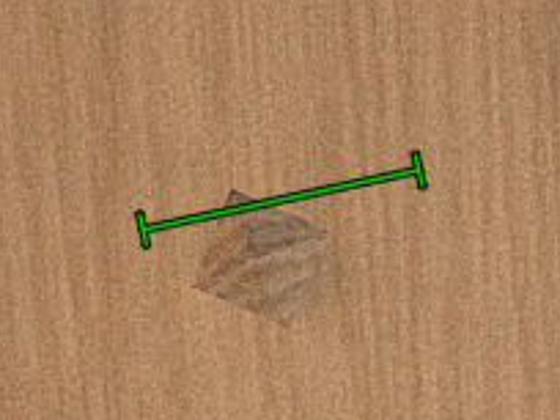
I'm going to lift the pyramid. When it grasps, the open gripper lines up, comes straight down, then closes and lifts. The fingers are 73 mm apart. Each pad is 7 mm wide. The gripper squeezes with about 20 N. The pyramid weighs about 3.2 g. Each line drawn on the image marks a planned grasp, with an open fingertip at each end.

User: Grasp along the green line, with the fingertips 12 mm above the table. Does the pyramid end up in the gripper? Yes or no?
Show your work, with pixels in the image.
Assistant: Open fingertips: (143, 229) and (418, 170)
Way in: clear.
Between the pads: nothing. They close 2 mm short of it.
Answer: No
